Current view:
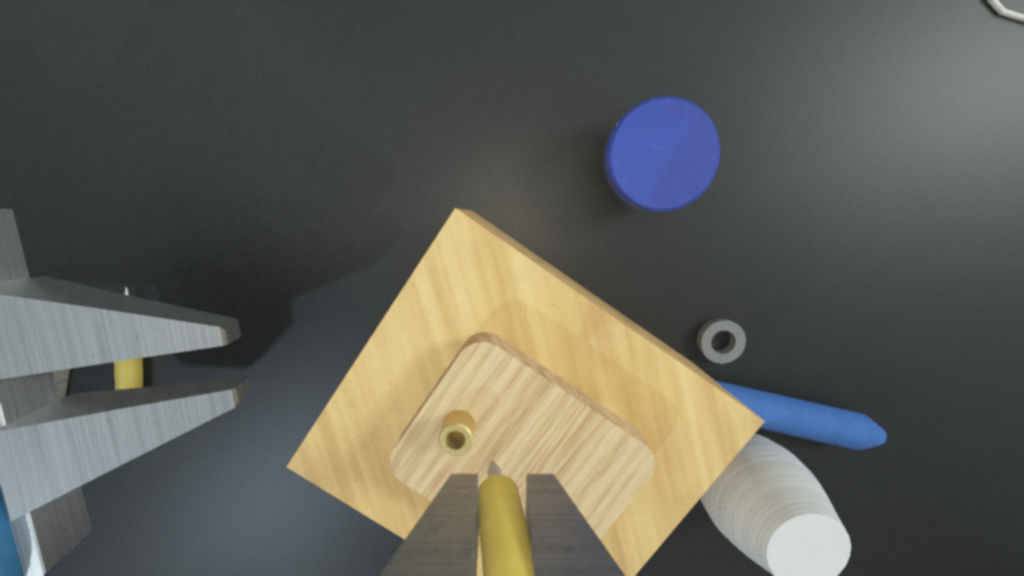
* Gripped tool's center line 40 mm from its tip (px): (508, 560)
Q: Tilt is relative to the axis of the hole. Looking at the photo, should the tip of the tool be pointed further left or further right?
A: It should be pointed further right.
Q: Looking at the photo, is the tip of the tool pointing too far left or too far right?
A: It's pointing too far left.
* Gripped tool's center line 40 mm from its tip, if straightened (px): (484, 562)
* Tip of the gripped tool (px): (492, 460)
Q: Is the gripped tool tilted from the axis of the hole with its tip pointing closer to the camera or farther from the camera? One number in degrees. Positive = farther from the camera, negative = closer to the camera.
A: 2
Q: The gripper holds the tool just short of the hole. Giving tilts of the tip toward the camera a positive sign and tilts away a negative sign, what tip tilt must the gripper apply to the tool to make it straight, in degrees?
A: +2°
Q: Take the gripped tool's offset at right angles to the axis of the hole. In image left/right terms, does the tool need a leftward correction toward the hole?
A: Yes
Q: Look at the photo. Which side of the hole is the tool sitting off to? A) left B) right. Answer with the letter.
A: B
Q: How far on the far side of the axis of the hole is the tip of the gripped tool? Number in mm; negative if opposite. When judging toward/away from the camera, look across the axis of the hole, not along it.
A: 1.6
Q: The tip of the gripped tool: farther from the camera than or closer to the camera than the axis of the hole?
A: Farther
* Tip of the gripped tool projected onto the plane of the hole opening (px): (493, 451)
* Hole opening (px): (455, 440)
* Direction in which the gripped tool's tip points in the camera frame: [-0.10, -0.16, 0.98]
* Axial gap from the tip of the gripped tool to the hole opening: 5.4 mm
